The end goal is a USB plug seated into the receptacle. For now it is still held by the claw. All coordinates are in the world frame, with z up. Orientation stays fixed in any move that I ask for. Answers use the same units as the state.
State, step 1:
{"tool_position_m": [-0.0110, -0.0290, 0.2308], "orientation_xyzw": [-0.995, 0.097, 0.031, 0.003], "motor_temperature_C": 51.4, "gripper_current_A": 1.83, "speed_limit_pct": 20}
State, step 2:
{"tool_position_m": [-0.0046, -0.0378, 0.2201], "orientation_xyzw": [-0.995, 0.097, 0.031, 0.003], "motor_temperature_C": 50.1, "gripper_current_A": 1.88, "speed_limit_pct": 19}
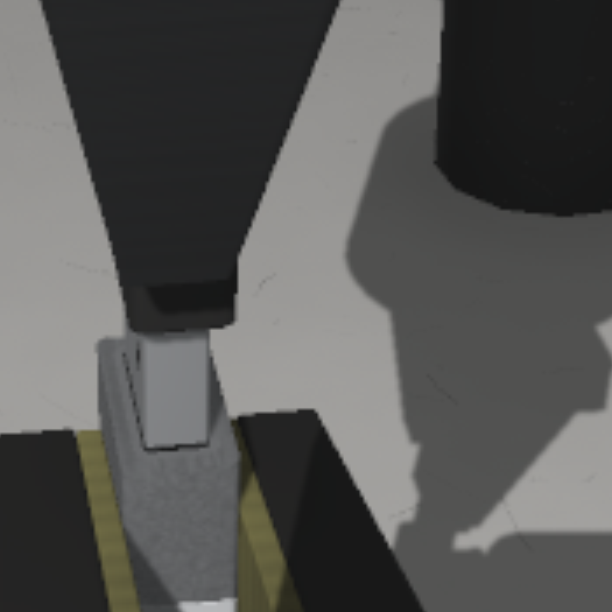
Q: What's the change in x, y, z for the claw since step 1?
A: [0.0064, -0.0088, -0.0107]
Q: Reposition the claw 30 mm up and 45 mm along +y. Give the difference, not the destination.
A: [0.0000, 0.0450, 0.0300]
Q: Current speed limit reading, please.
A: 19%
